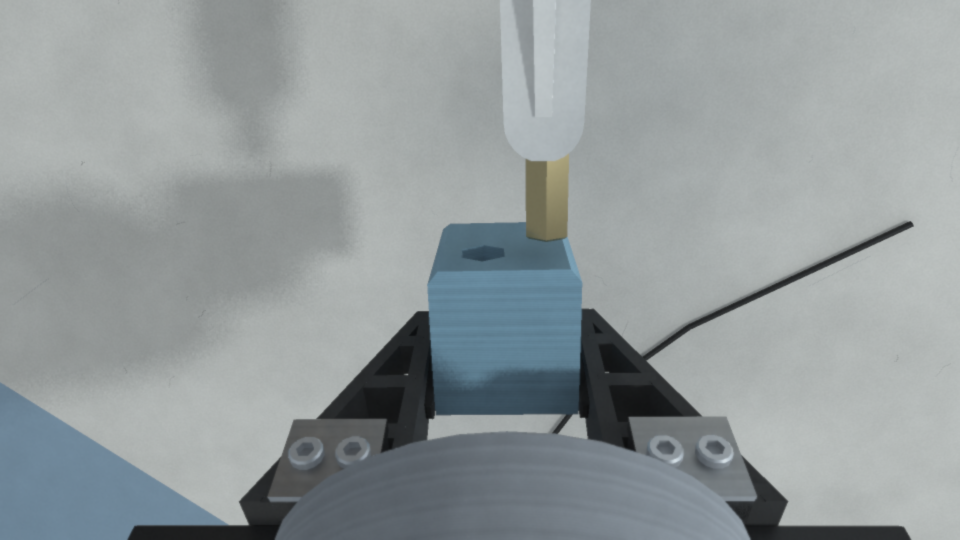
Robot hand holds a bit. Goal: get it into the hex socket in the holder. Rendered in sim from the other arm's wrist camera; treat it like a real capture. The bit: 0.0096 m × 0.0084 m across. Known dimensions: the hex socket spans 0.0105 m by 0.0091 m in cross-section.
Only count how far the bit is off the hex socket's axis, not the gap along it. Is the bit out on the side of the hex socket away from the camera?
No
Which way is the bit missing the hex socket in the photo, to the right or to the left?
It's missing it to the right.
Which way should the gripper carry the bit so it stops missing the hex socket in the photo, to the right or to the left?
It should carry it to the left.
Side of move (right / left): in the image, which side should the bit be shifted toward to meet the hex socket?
Left
